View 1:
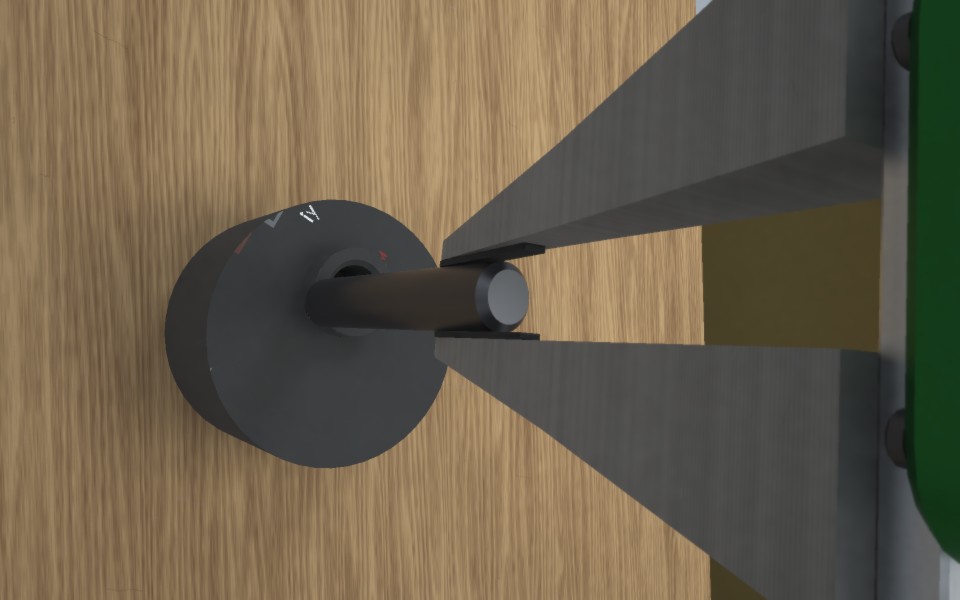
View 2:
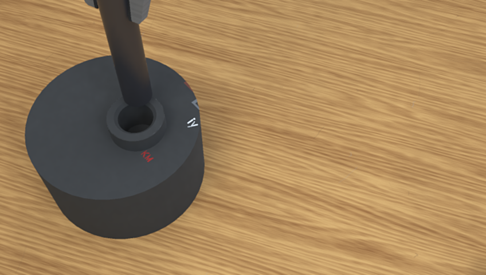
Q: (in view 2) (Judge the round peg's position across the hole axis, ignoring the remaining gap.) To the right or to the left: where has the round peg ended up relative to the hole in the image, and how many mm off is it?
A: To the right, 4.2 mm
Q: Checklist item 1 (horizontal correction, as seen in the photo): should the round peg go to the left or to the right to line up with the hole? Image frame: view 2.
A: Left
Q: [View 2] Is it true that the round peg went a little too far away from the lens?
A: Yes
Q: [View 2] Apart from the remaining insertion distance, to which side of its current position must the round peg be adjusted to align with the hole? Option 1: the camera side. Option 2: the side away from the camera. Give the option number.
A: 1
